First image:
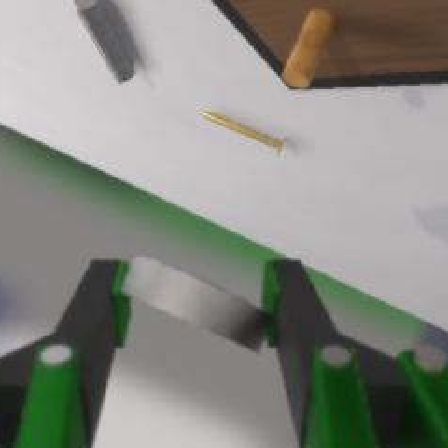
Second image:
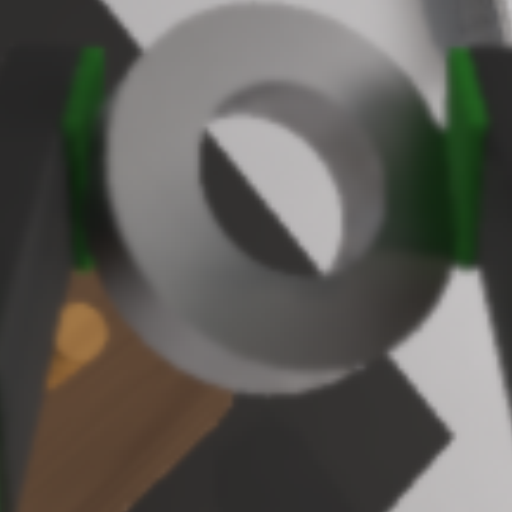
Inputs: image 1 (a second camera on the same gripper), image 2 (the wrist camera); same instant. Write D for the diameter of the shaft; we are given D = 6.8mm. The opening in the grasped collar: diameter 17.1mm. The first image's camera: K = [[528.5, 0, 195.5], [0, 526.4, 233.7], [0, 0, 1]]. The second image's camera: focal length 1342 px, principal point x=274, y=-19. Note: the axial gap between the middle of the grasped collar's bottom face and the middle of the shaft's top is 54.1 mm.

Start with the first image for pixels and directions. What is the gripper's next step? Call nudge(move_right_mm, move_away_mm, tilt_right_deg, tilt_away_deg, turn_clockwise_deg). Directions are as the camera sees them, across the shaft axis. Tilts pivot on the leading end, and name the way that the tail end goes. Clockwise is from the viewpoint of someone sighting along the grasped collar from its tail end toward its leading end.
nudge(-0.1, 2.3, 0, 0, 0)
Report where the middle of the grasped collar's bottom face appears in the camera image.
x=204, y=287
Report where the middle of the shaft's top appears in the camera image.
x=295, y=79
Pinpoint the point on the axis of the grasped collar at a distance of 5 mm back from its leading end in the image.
x=194, y=308
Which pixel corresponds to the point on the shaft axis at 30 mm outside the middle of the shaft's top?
x=246, y=191
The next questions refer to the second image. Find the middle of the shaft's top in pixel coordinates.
x=79, y=331
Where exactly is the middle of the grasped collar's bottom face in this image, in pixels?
x=254, y=207
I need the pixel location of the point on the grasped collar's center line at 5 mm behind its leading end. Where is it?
x=277, y=188
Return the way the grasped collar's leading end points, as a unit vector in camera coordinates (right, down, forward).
[-0.41, 0.45, 0.79]
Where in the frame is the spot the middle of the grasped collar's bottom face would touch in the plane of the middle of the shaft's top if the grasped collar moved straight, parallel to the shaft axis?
x=77, y=350
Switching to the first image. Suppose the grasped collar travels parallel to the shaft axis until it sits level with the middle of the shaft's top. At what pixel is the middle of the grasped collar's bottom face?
x=297, y=75
